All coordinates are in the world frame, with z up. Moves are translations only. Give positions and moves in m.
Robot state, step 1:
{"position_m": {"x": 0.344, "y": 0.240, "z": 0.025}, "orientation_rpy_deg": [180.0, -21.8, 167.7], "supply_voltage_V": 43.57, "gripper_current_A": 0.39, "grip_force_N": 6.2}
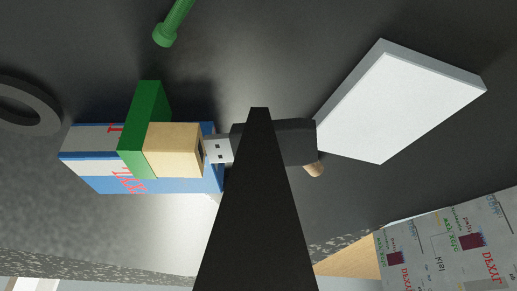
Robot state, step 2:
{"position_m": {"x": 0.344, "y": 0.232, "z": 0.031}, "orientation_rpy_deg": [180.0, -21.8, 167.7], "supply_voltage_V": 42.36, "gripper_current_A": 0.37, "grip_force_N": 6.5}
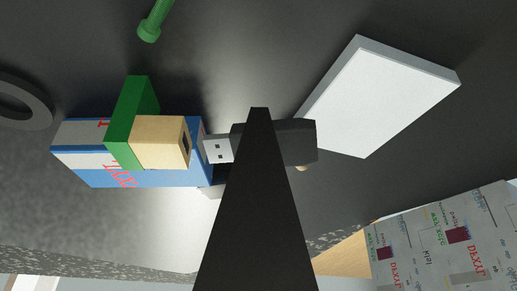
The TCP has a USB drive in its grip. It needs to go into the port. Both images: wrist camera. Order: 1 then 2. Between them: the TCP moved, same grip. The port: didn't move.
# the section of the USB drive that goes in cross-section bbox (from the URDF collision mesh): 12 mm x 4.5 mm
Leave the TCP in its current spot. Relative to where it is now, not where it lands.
{"x": 0.000, "y": 0.000, "z": 0.000}
